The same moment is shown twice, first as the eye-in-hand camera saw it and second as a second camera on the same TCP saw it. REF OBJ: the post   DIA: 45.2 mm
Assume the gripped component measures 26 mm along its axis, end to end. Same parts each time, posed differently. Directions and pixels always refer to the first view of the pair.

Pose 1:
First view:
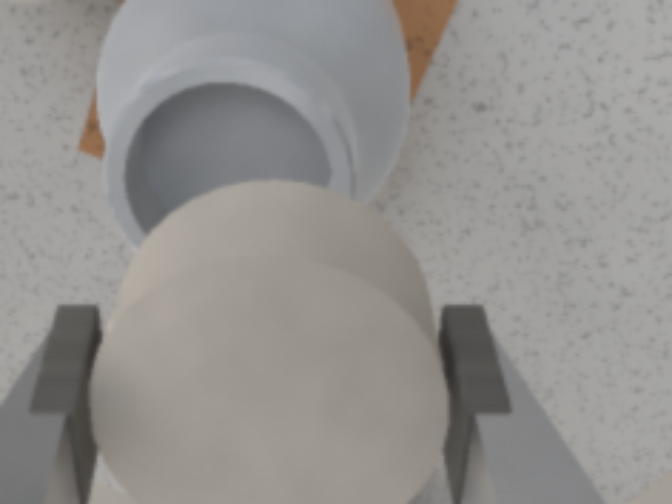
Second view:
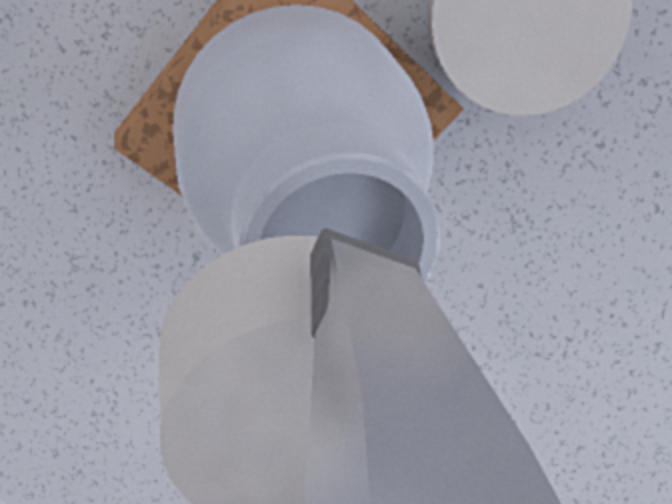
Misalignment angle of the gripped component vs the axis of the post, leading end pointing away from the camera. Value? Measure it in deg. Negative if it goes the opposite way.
0
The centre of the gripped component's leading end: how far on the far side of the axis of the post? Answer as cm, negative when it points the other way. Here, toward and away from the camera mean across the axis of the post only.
1.05
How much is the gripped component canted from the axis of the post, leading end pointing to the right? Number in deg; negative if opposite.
-2
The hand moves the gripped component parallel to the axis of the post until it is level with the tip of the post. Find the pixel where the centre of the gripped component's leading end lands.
(285,251)

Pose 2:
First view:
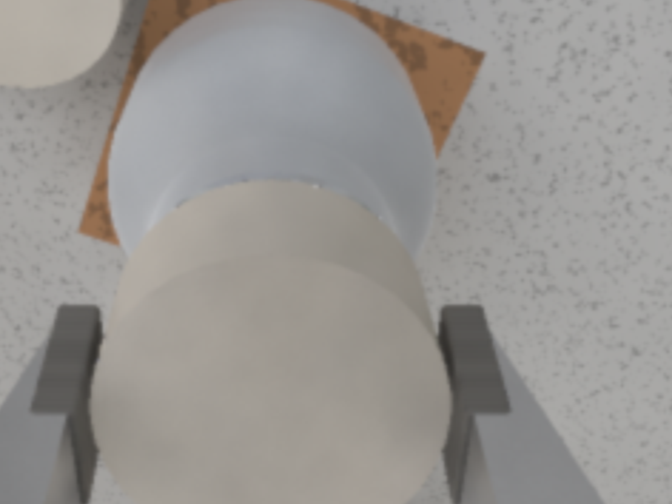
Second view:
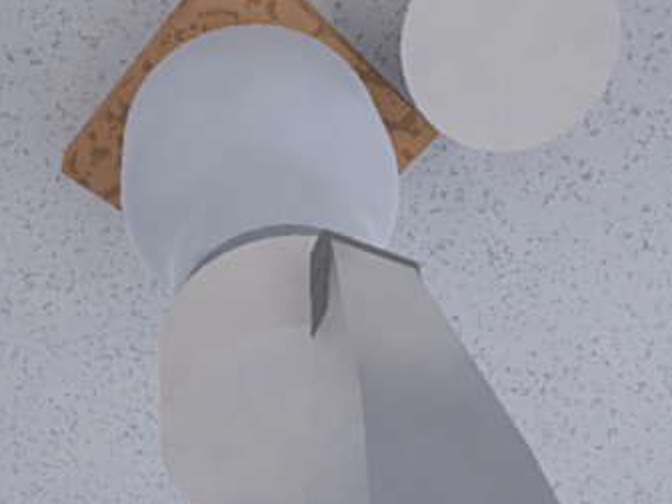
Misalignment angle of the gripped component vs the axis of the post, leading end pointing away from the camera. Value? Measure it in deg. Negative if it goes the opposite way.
0
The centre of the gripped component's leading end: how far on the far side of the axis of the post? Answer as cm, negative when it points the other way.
-0.01
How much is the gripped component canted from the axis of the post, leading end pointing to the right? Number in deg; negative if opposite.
0
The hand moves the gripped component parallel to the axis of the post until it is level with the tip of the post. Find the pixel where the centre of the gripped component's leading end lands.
(270,299)

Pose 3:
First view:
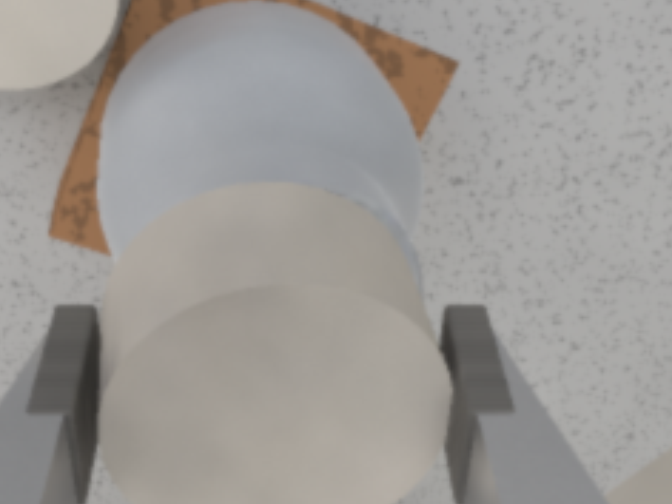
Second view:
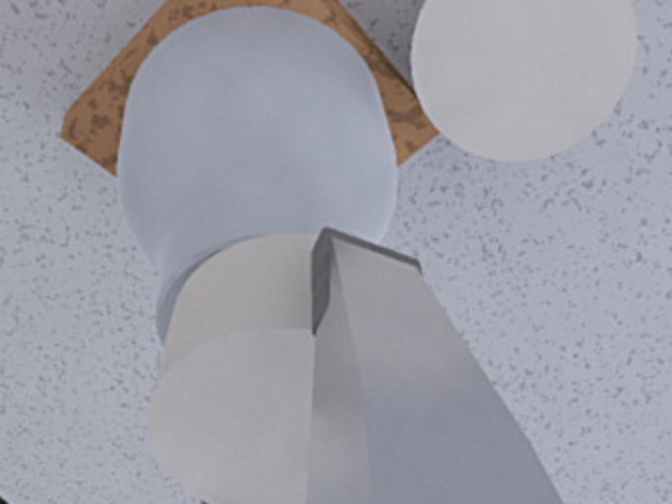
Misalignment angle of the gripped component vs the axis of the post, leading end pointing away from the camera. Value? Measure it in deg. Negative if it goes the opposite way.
-7
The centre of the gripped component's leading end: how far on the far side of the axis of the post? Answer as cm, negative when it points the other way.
-0.52
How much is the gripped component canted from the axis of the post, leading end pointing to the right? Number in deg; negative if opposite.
2
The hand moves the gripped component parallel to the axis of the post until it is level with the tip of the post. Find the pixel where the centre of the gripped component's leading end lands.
(253,289)

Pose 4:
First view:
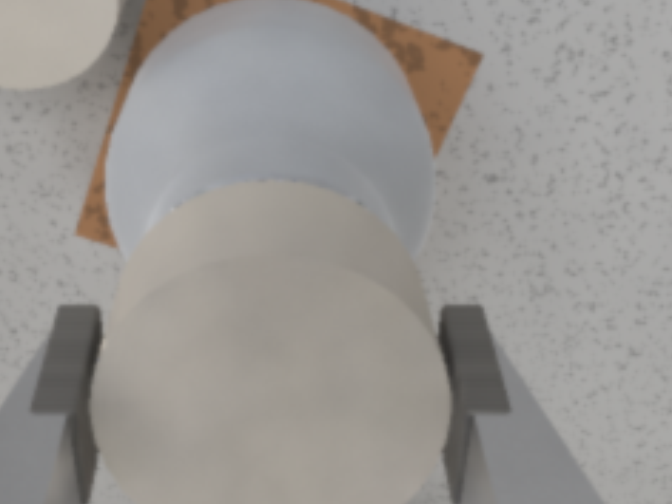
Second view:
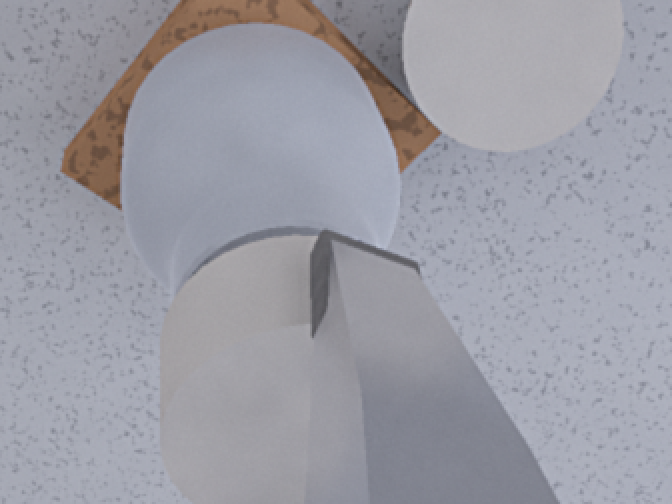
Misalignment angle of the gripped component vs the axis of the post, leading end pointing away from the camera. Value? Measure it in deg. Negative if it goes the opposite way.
0
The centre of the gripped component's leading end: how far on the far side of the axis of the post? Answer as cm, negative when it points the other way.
0.00
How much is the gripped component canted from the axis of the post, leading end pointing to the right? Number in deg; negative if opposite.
0
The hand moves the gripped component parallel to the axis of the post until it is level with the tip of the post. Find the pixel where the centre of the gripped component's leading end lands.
(270,301)

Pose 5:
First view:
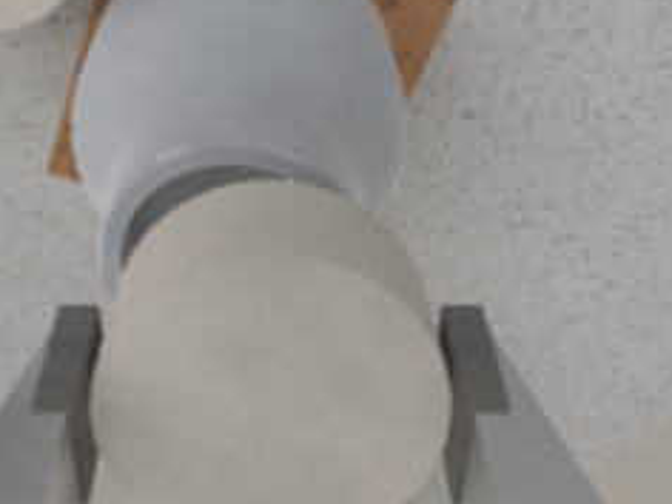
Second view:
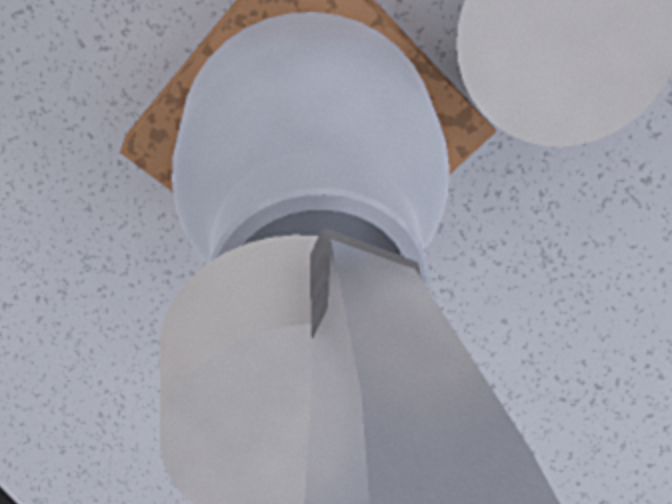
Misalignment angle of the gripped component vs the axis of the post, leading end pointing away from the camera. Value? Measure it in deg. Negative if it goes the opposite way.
6
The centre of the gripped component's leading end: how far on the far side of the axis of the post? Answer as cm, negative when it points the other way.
0.37
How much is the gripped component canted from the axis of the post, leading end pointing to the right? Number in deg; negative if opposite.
0
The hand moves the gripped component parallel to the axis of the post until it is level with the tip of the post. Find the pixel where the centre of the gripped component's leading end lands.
(270,284)

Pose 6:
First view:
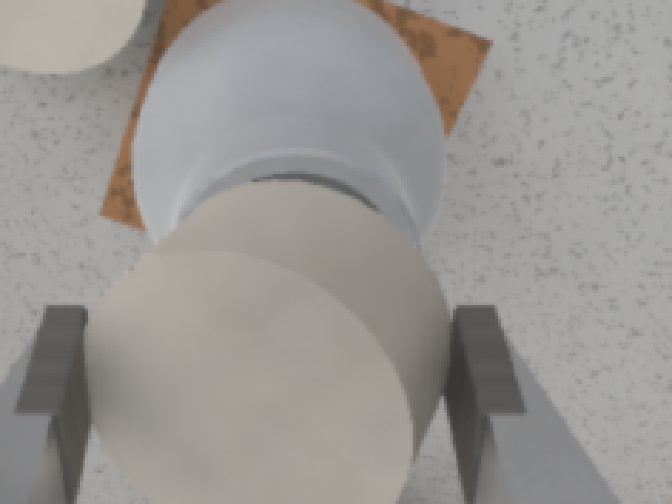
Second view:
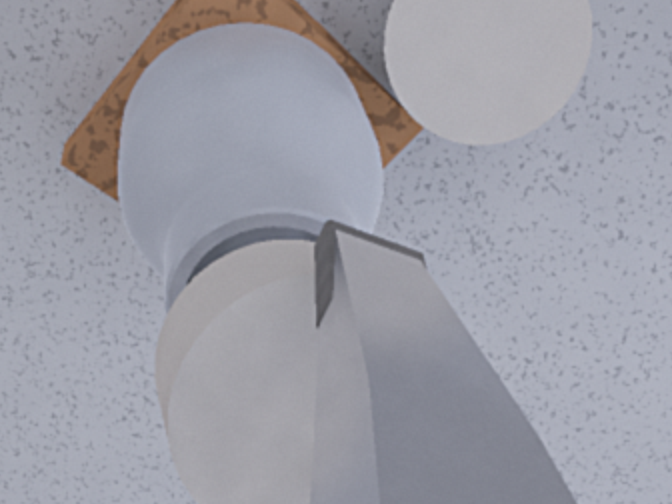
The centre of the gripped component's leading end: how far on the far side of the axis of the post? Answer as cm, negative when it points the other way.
-0.02
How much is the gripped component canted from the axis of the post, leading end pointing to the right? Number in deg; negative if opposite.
21
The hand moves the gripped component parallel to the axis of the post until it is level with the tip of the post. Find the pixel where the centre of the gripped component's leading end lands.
(296,269)
